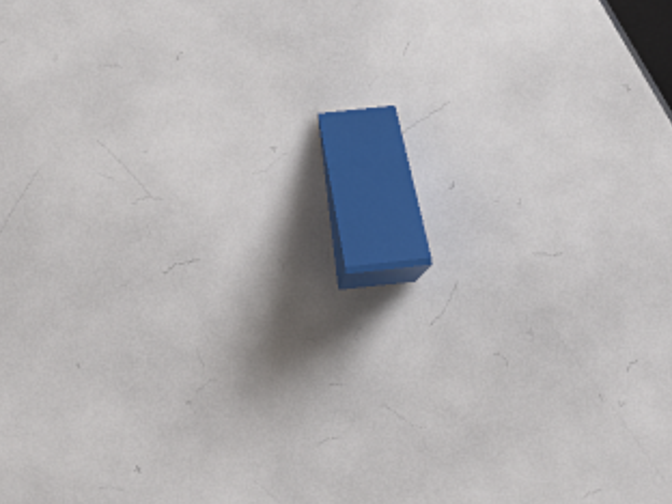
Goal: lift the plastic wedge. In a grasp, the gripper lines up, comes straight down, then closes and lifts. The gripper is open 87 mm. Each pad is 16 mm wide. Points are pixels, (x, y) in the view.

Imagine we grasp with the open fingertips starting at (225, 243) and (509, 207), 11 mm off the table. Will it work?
Yes
